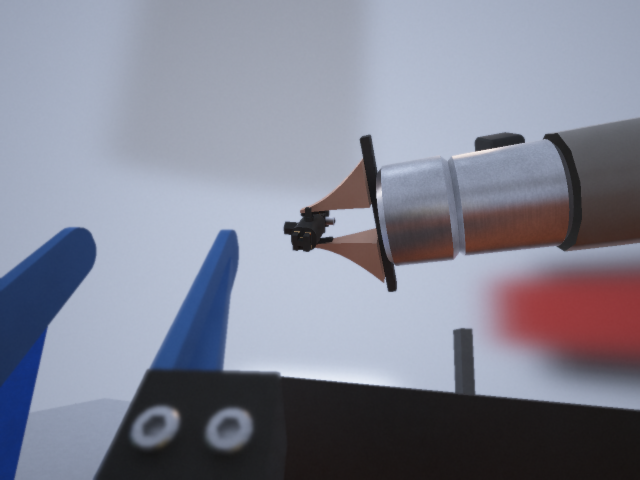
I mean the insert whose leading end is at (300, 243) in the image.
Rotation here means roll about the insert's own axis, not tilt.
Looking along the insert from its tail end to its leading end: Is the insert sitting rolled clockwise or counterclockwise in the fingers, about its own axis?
Counterclockwise
